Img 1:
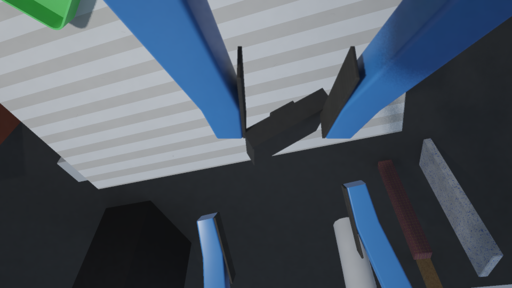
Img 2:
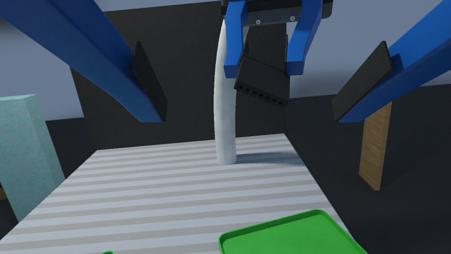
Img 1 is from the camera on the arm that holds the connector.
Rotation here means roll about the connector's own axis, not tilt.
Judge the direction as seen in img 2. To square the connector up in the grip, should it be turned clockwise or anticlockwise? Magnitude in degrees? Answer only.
Anticlockwise, 30 degrees
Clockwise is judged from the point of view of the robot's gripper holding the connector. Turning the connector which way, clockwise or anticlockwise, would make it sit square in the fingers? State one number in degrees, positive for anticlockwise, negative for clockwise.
-30
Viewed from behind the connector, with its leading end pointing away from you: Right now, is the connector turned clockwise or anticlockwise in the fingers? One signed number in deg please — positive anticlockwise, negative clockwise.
30
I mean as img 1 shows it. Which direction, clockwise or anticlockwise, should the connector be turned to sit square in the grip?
Clockwise
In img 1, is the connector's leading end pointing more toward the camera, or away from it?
Away
